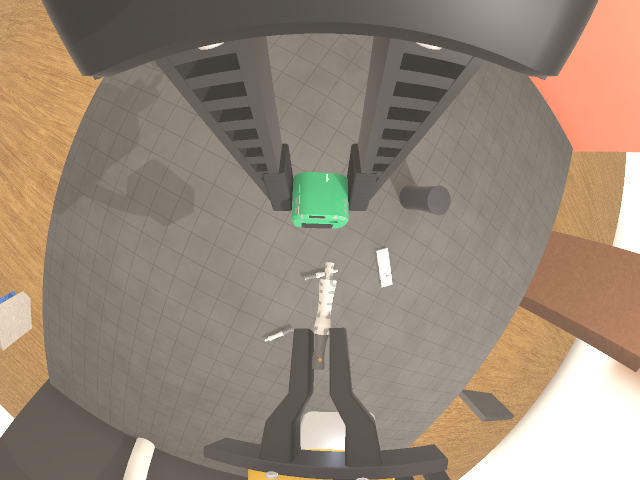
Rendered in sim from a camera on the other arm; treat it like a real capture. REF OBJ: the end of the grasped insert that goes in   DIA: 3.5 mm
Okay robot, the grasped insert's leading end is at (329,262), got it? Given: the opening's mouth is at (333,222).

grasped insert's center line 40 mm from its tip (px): (319,355)
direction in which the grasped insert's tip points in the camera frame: [0.12, -0.98, 0.16]
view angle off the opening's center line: 75.9 deg
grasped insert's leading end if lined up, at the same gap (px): (333,261)
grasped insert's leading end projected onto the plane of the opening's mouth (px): (330,225)
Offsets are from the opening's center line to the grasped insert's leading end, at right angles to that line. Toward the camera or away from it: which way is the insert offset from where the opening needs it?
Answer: Away
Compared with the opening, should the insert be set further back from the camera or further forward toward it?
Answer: Further forward
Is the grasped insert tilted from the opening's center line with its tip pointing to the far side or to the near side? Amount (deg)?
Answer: near side, 0.6 deg
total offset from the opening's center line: 7 mm
